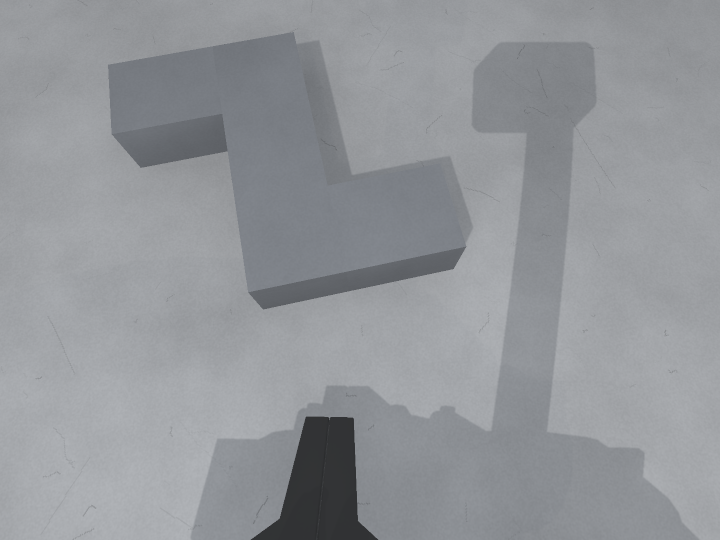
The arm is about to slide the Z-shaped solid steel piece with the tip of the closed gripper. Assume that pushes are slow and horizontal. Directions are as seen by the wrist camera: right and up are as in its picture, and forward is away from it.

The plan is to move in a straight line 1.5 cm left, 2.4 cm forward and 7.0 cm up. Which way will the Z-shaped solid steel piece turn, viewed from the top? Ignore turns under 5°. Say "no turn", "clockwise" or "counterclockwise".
no turn

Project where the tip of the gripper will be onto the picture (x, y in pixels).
(291, 200)

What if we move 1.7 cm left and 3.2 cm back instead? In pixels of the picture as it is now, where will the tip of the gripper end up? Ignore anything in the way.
(242, 478)

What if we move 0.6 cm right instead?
(349, 428)
